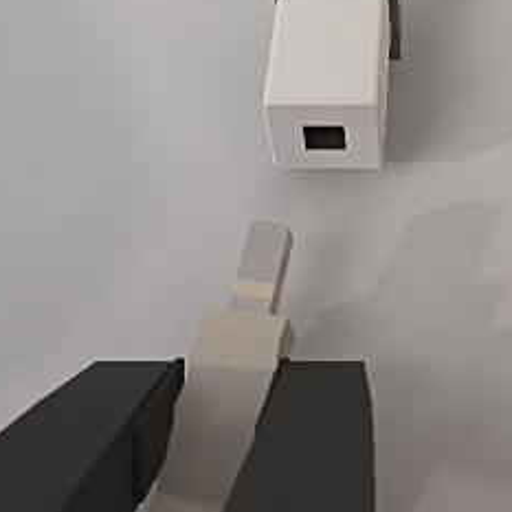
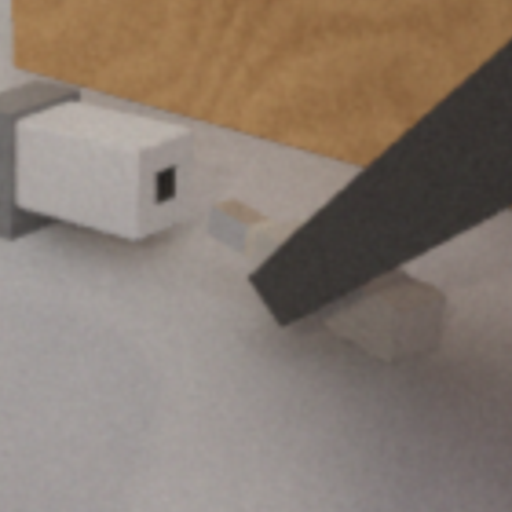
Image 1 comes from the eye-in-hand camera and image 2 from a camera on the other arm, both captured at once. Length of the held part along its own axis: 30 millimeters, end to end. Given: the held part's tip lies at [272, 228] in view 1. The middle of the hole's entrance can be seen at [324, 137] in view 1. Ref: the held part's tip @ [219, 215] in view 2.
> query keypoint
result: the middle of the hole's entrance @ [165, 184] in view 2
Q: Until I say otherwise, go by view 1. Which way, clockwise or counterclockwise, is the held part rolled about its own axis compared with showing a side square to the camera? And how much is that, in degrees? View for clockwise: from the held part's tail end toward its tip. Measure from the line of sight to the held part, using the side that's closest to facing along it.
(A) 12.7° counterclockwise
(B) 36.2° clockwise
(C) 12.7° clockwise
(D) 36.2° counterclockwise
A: A
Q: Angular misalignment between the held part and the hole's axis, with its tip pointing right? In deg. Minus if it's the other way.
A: 6.6
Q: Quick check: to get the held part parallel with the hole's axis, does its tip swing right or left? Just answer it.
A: left
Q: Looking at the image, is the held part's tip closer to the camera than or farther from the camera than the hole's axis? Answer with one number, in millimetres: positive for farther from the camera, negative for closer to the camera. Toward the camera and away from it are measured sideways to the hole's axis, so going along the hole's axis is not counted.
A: 0.9
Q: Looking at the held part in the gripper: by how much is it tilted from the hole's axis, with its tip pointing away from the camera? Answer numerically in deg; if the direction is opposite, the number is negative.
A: -11.5
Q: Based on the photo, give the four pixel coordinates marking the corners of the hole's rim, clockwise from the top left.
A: [302, 125], [343, 125], [346, 149], [305, 149]
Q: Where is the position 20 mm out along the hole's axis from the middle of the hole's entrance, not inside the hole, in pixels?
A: [308, 307]
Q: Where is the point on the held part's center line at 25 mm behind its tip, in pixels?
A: [208, 492]
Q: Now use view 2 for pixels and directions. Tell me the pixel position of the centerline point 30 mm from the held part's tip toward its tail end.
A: [417, 328]
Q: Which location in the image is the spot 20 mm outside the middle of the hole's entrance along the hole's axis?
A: [301, 220]
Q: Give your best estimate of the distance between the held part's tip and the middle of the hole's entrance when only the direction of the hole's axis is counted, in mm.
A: 11.2 mm
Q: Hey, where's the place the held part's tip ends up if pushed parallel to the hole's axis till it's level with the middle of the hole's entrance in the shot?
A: [144, 195]
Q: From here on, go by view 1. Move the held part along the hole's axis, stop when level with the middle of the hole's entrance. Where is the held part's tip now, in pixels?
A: [284, 139]
